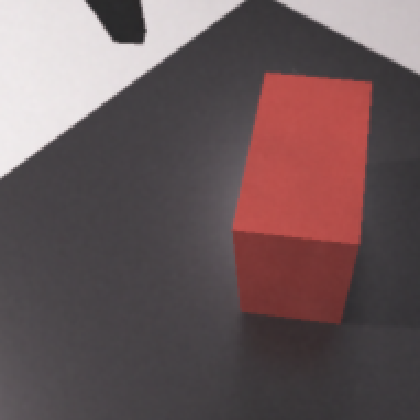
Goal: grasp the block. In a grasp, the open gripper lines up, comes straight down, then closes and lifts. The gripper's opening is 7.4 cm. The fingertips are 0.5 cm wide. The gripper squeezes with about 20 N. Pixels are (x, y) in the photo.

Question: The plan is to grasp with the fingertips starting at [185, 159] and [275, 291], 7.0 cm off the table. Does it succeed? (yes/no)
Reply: no
